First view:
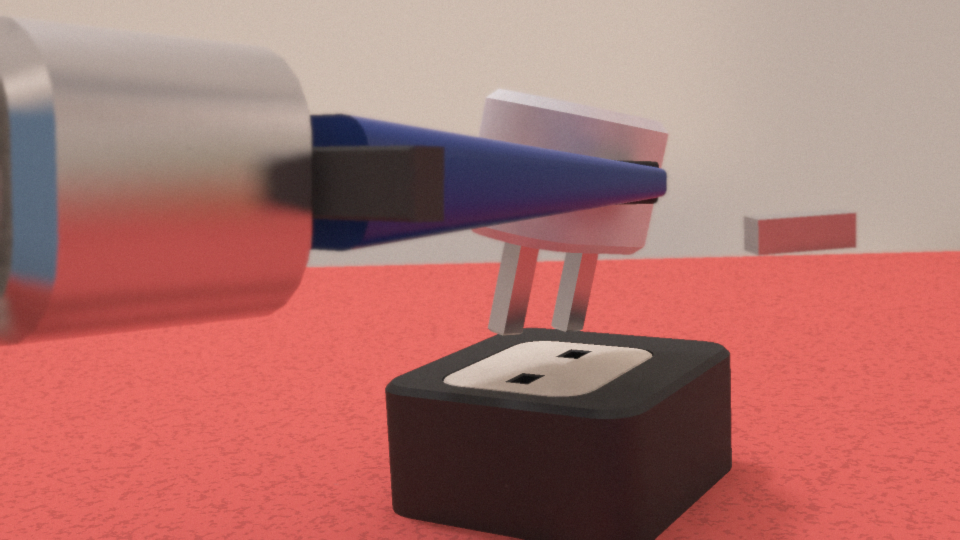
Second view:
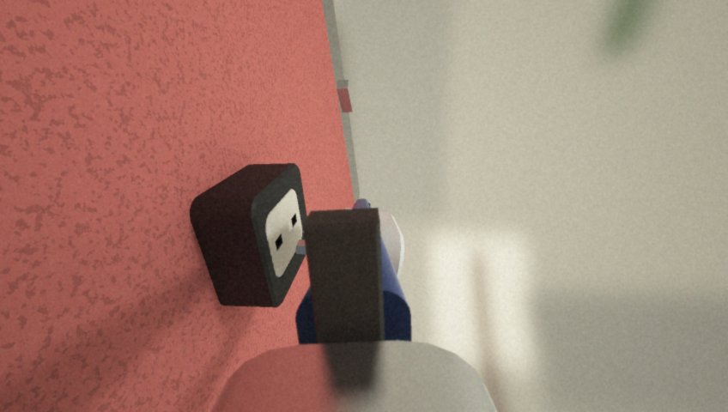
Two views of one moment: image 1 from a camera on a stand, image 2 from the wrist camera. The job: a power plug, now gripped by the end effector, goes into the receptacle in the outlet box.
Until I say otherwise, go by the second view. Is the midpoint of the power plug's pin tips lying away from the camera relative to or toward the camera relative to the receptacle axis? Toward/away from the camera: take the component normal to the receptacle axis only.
toward
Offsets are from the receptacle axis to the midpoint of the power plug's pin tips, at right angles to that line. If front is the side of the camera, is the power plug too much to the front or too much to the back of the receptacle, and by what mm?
Too much to the front, 4.7 mm.
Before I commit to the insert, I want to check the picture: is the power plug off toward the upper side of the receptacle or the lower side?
It's off toward the lower side in the picture.
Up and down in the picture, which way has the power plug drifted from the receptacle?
Down
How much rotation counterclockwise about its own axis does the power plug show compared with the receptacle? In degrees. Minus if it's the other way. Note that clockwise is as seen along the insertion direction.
-8
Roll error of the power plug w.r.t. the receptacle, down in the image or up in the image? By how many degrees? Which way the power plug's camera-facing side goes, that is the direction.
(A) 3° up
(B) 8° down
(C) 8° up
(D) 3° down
C
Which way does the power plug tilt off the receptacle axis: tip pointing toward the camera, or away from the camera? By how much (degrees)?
toward, 13°
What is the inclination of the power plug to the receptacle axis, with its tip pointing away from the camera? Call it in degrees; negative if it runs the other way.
-13
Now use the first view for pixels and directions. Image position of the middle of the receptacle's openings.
(550, 365)
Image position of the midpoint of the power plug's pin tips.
(536, 331)
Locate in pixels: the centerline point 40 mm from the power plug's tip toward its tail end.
(576, 137)
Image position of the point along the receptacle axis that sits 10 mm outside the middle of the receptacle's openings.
(548, 319)
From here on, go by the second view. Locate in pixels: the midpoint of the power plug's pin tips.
(300, 236)
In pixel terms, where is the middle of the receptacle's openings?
(287, 230)
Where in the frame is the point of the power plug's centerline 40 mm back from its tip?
(382, 243)
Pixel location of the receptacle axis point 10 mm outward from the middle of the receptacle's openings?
(306, 230)
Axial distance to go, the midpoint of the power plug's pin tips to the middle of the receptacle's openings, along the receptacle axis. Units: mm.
8.6 mm
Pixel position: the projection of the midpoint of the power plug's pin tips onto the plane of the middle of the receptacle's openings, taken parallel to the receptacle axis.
(283, 236)
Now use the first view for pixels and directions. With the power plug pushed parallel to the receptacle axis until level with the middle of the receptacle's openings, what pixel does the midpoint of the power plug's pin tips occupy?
(538, 372)
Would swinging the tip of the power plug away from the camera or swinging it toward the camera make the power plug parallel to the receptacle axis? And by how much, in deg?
away, 2°
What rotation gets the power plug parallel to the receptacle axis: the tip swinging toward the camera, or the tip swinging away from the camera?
away
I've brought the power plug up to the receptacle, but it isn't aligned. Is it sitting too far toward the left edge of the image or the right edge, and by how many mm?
The left edge, 2.5 mm
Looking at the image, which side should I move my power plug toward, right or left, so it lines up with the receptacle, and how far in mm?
Right, 2.5 mm
